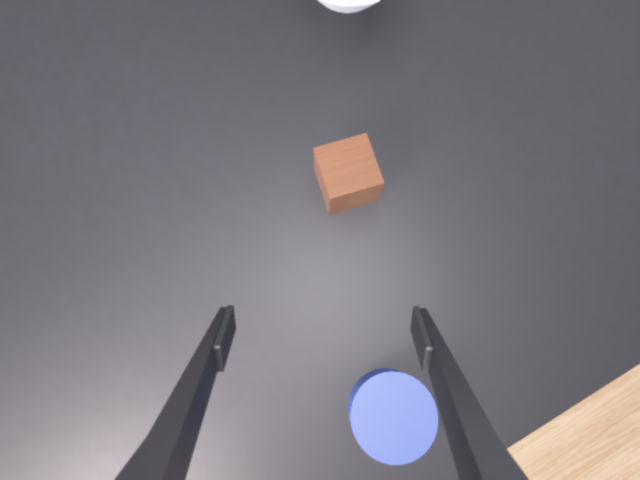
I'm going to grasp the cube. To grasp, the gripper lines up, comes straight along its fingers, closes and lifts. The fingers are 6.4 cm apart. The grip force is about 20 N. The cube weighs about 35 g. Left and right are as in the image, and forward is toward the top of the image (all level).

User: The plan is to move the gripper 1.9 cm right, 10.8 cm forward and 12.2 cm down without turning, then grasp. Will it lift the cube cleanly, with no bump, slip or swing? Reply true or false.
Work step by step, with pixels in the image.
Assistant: Open fingertips: (305, 169) and (395, 169)
Their height above the table: 3.1 cm
Way in: clear.
The fingers overlap it by 1.5 cm from their tips.
Width at the pads: 4.5 cm
Once gripped, the pads press on it about 15° from head-on.
Weight: about 35 g
Center of mass: (346, 175)
The pads can hold that.
Answer: true

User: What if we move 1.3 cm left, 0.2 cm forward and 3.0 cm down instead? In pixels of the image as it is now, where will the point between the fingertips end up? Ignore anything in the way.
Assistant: (293, 316)

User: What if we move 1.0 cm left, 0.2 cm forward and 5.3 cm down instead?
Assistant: (303, 318)

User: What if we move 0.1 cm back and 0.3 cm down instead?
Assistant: (322, 319)

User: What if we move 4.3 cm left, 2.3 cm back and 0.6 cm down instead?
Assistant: (206, 381)
